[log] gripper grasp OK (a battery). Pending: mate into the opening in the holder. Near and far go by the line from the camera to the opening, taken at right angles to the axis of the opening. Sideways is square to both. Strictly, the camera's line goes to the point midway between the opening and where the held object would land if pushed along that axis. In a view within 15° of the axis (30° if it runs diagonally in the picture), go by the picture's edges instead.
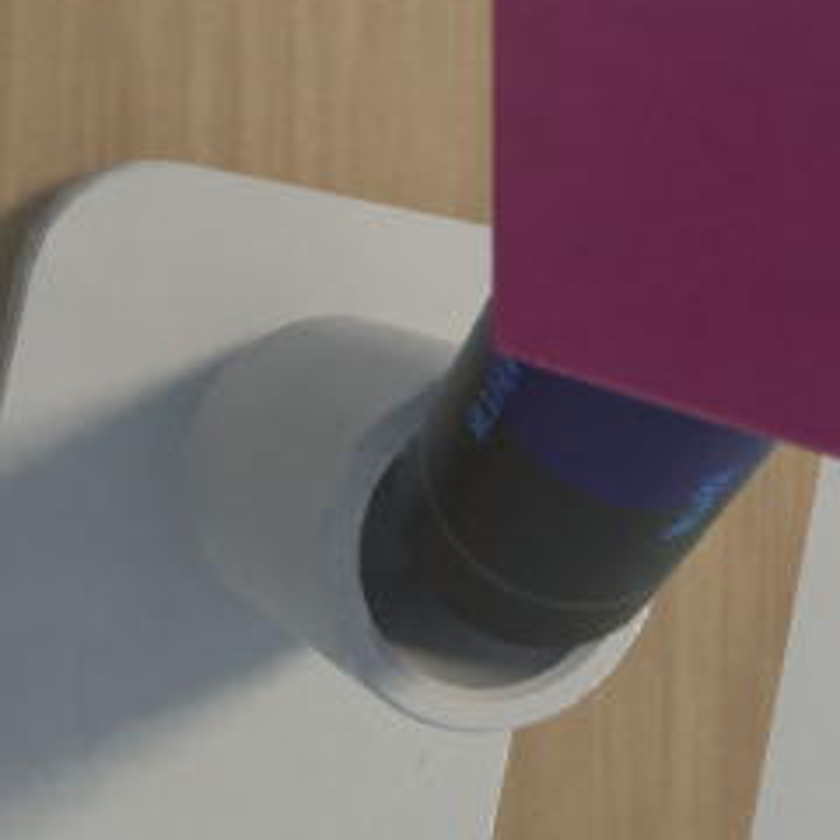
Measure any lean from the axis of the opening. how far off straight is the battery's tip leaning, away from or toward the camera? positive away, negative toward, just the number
+19°
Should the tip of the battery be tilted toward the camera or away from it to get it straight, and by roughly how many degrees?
Toward the camera, 19°
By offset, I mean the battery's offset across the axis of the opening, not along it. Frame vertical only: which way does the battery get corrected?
Toward the bottom
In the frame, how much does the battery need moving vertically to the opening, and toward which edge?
3 mm, toward the bottom edge
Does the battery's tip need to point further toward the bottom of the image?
No
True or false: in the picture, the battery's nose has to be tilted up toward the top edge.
True
